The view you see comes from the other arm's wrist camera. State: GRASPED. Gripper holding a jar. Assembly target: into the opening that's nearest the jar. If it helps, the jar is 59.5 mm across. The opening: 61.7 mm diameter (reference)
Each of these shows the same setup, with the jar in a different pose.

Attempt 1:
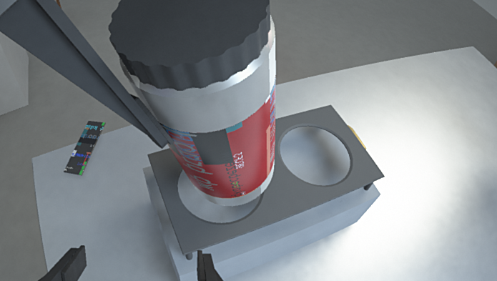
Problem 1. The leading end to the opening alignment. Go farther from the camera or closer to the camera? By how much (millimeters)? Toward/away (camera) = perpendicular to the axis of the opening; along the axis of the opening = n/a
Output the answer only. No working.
6 mm closer
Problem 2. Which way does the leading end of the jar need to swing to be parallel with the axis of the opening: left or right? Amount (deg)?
9.5° left
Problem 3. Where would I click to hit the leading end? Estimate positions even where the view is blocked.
[231, 166]
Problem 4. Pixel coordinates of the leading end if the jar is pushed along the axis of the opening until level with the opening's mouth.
[229, 178]
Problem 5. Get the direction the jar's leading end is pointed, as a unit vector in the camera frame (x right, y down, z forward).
[0.19, 0.38, 0.91]
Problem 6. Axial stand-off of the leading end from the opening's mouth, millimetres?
16 mm

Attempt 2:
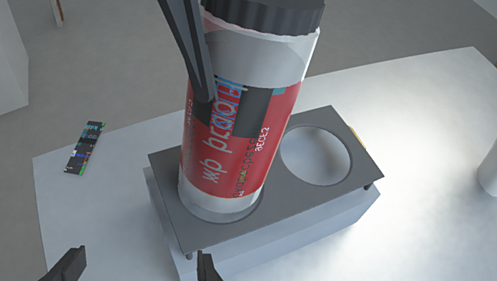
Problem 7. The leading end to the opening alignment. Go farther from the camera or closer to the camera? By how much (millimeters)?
0 mm
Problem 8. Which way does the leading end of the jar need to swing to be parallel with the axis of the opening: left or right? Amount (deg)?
5.1° right
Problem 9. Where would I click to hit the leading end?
[219, 180]
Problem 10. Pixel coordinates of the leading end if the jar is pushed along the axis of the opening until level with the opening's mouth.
[219, 183]
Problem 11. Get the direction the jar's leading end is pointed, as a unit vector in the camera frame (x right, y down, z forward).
[-0.11, 0.65, 0.76]
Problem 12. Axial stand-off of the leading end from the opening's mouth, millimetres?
5 mm

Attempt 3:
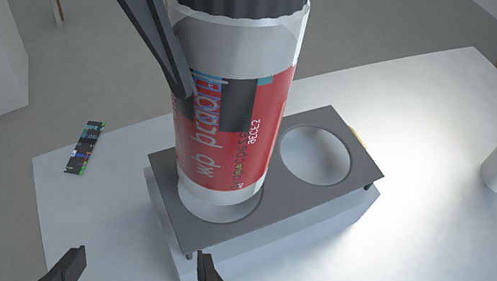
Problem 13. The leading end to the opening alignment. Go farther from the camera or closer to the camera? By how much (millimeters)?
0 mm
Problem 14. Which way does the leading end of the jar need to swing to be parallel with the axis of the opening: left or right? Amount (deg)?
0.0°
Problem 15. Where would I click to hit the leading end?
[221, 168]
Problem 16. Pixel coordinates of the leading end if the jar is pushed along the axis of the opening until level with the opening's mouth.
[219, 184]
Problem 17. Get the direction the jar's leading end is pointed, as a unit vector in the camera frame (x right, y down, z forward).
[-0.01, 0.56, 0.83]
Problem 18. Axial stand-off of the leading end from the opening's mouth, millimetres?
20 mm

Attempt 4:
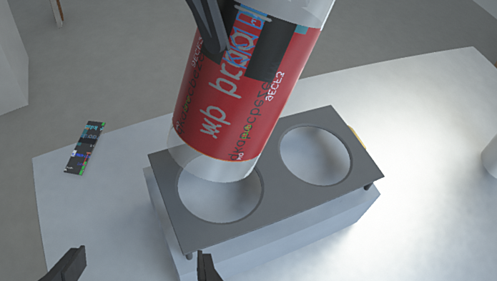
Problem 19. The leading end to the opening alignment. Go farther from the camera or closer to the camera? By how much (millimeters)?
4 mm closer
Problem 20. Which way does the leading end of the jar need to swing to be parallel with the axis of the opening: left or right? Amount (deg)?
13.7° right
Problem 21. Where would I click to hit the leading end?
[210, 150]
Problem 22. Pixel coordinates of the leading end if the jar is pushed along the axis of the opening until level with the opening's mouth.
[209, 178]
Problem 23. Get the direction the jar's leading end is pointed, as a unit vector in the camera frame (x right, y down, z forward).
[-0.26, 0.69, 0.67]
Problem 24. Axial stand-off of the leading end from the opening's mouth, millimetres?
34 mm

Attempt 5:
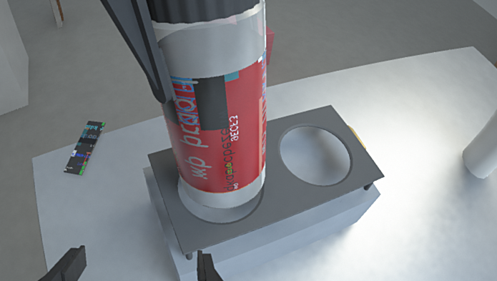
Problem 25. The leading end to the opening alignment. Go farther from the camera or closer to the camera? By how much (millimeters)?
2 mm closer
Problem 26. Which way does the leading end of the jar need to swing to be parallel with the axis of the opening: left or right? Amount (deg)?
8.4° left
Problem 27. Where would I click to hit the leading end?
[223, 175]
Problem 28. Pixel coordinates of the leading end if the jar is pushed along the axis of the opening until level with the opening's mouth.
[222, 181]
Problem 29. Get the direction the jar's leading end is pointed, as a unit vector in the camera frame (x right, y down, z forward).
[0.12, 0.65, 0.75]
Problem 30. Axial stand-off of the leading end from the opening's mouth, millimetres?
8 mm

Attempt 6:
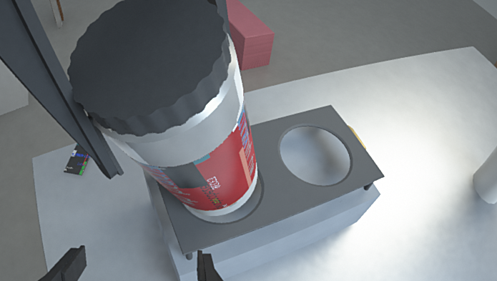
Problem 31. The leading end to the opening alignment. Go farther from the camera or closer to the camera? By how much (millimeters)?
0 mm
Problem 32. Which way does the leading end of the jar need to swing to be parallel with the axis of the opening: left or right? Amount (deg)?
11.1° left
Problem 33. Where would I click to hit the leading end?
[215, 174]
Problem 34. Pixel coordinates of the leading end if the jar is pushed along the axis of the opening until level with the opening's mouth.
[214, 183]
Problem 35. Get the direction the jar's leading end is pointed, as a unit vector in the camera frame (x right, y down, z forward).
[0.21, 0.32, 0.92]
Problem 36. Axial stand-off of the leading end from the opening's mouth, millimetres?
11 mm

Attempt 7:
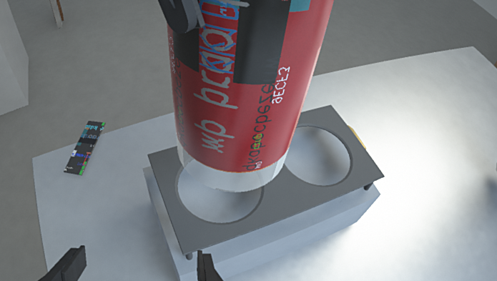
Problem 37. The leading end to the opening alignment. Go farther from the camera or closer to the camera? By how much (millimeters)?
14 mm farther
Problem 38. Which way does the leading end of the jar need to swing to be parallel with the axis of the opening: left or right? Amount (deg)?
0.3° left
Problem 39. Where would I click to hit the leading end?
[231, 147]
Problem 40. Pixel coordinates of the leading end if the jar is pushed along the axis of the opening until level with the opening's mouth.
[224, 201]
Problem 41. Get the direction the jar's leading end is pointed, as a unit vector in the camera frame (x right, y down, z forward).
[0.00, 0.56, 0.83]
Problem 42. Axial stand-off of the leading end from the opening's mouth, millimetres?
62 mm

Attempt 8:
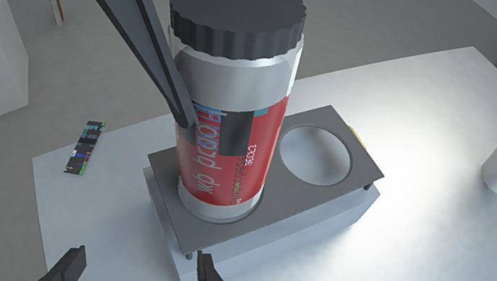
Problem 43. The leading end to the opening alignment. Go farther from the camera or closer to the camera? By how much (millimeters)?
0 mm
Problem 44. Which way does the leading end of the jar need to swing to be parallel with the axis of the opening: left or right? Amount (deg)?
0.0°
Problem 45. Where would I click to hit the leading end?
[221, 182]
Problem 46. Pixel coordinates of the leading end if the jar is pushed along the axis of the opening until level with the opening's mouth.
[220, 184]
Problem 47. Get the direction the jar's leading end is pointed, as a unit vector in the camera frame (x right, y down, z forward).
[-0.01, 0.56, 0.83]
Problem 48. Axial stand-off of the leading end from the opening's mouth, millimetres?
3 mm
